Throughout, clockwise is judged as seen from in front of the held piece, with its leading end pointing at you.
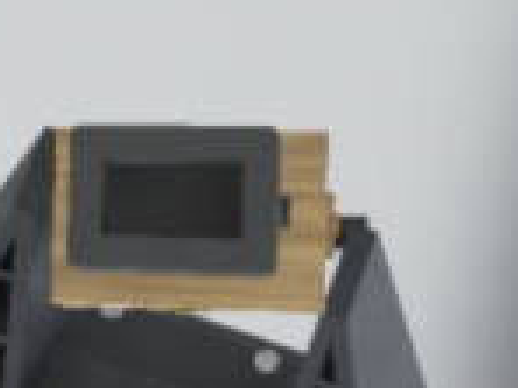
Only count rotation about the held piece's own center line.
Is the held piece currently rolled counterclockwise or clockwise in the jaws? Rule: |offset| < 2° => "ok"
Counterclockwise
